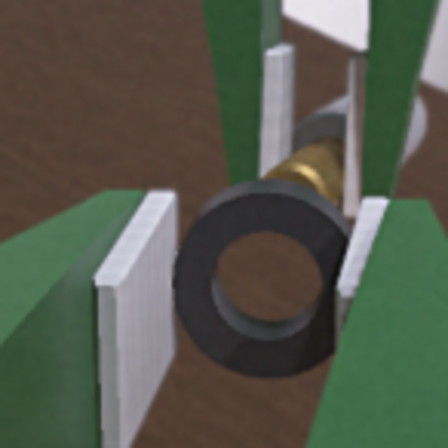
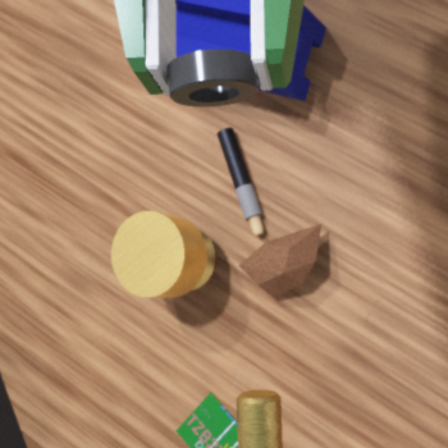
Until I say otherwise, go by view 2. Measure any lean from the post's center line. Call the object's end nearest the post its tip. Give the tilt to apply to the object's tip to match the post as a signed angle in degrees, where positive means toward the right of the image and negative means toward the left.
-3°
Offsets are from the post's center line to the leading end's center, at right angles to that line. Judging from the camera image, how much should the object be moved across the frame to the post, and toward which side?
5.5 mm toward the right
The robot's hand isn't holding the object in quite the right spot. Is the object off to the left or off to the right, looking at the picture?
It's off to the left.
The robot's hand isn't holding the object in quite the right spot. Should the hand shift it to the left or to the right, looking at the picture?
It should shift it to the right.
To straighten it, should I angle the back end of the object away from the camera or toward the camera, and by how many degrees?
Toward the camera, 8 degrees
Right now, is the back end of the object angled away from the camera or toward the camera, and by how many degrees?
Away from the camera, 8 degrees
